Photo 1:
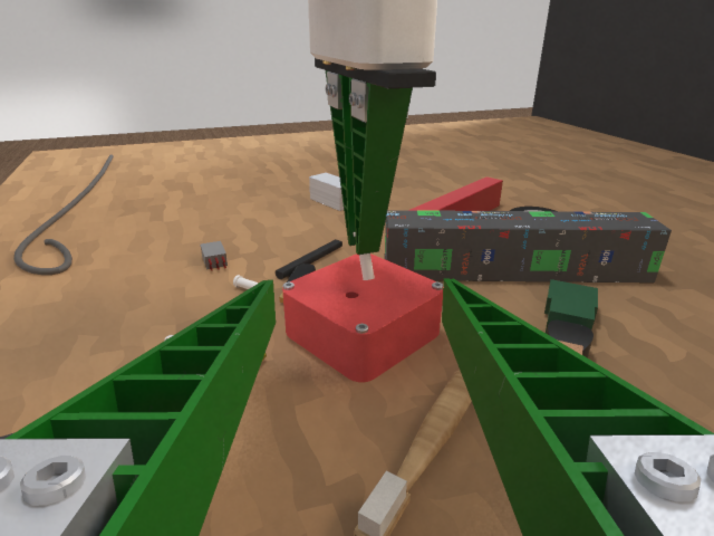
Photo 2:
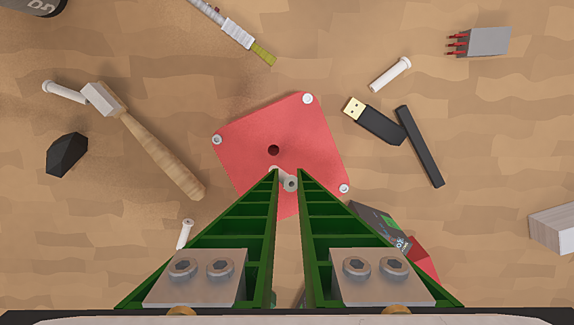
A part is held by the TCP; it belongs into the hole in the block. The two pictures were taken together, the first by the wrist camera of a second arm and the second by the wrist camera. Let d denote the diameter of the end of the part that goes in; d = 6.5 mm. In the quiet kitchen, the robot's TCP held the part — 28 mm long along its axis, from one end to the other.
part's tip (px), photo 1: (368, 279)
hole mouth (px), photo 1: (351, 294)
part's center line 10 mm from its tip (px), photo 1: (365, 262)
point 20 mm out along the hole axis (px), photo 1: (351, 263)
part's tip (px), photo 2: (273, 170)
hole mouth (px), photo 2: (273, 150)
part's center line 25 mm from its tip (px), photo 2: (289, 182)
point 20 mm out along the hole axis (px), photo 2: (271, 158)
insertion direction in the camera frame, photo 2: [0.00, -0.29, 0.96]
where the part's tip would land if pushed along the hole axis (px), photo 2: (274, 166)
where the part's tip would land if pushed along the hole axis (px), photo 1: (368, 291)
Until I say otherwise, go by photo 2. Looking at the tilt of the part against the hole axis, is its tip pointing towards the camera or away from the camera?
away
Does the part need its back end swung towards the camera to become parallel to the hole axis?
no
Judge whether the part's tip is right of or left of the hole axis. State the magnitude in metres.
right, 0.0024 m
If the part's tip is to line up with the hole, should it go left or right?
left
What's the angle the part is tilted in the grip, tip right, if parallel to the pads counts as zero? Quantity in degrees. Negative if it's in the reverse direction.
-22
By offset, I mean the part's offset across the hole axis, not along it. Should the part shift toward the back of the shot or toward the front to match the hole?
Toward the front
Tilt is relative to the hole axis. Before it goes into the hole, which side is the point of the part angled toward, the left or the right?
It's angled toward the left.
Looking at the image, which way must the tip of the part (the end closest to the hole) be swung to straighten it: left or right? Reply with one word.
right
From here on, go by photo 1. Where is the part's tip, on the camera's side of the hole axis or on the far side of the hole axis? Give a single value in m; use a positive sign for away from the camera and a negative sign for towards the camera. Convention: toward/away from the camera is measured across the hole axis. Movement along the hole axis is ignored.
0.0042
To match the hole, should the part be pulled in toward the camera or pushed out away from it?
Pulled in
